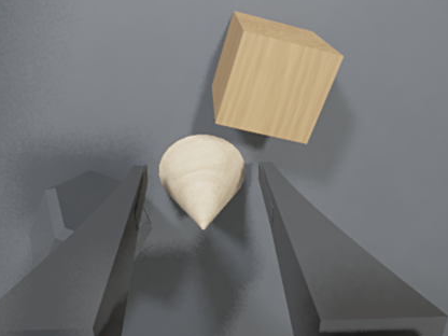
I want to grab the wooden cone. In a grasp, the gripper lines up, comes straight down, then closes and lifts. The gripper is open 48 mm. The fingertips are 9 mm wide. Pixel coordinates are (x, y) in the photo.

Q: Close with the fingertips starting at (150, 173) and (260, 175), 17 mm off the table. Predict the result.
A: It slips out of the fingers as they lift.
